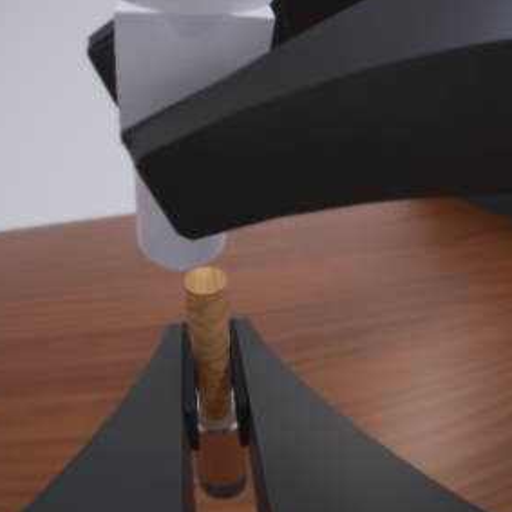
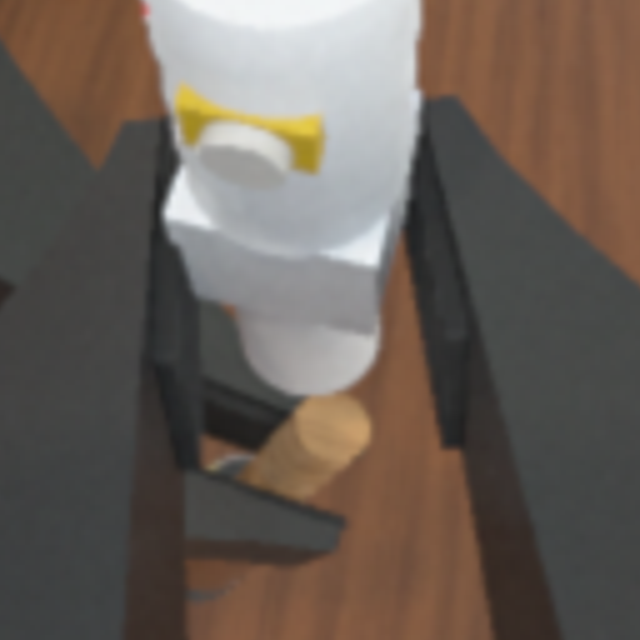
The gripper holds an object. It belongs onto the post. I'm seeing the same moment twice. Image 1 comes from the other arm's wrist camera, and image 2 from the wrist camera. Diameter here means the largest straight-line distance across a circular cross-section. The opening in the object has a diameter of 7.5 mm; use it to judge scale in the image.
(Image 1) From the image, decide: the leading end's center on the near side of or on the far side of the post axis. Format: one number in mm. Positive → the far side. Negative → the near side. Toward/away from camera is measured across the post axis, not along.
-6.6
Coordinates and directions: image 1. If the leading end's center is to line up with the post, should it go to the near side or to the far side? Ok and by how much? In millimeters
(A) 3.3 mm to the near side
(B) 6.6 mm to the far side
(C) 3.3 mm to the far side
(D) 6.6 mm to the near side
B
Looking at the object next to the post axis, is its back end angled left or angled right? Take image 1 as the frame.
right
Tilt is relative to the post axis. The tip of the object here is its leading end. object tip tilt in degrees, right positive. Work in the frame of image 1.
-5
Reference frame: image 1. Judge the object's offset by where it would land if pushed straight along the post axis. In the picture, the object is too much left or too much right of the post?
Too much left
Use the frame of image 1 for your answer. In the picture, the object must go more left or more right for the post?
More right
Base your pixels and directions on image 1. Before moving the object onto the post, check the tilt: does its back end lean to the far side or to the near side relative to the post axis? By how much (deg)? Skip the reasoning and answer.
16° to the near side
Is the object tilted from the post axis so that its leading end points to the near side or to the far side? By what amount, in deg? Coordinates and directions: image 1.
16° to the far side
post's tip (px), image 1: (205, 280)
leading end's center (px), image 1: (181, 237)
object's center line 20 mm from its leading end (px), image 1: (186, 112)
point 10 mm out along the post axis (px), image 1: (201, 228)
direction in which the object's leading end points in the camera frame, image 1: [-0.11, 0.65, 0.75]
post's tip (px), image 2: (333, 426)
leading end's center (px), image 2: (310, 332)
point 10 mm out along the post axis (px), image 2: (365, 395)
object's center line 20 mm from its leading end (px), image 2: (302, 241)
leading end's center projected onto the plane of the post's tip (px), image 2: (274, 378)
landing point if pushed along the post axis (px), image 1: (189, 308)
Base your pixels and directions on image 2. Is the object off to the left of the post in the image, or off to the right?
It's off to the left.
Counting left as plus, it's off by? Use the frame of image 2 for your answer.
5.9 mm
